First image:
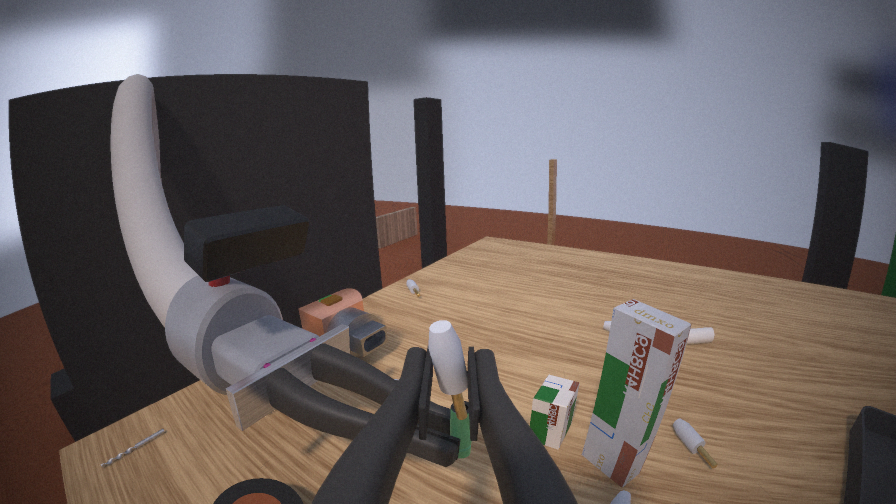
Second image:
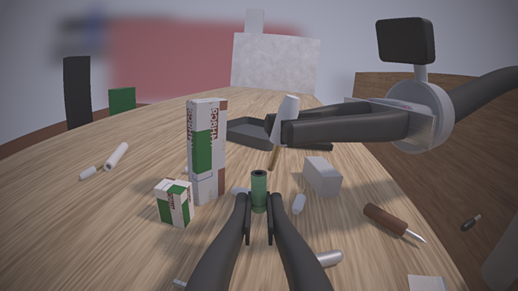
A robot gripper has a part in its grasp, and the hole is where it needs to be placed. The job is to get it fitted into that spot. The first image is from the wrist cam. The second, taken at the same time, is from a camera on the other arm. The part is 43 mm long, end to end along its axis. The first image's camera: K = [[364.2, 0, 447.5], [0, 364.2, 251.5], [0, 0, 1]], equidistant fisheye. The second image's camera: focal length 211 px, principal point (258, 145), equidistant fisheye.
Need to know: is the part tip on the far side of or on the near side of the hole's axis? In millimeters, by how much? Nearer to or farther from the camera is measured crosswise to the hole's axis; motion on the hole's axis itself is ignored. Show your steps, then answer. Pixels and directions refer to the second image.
The second image: tip at (270, 170), hole at (258, 173)
The first image: tip at (462, 416), hole at (462, 407)
Let g be the gap along the axis, d the offset away from the second image's camera, and s the offset to the right in the second image
s ≈ 6.3 mm
In the second image it looks 1.6 mm out along the axis: 0.9 g + 0.44 d - 0.01 s = 1.6
In the first image it looks 0.2 mm across the axis (right is positive): 0.93 d - 0.37 s = 0.2
Solving: g = 0.5 mm, d = 2.7 mm
So: far side, 2.7 mm
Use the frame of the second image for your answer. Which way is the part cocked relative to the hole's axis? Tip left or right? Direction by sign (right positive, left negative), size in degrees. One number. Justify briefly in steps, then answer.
Tip at (270, 170)
30 mm back along its center line: (285, 121)
If it were straight, that would be at (270, 117)
The difference has a component of 14.6 px right
At about 1.94 px/mm, that's 14.6 / 1.94 = 7.5 mm
Its rear end leans asin(7.5 / 30) = 14° that way, so its tip points left
So: -14
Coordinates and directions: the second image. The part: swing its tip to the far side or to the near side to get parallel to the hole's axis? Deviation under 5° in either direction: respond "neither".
near side
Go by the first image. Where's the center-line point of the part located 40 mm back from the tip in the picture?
(442, 334)
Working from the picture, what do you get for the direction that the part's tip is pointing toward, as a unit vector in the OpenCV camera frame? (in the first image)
[0.18, 0.90, 0.39]
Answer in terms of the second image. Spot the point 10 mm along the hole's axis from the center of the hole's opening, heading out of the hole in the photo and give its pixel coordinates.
(258, 156)
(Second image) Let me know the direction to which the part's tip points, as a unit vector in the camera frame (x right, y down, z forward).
[-0.24, 0.88, 0.41]
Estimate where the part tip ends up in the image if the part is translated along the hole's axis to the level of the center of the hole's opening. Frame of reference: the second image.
(270, 170)
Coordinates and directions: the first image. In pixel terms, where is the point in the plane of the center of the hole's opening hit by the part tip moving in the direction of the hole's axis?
(462, 418)
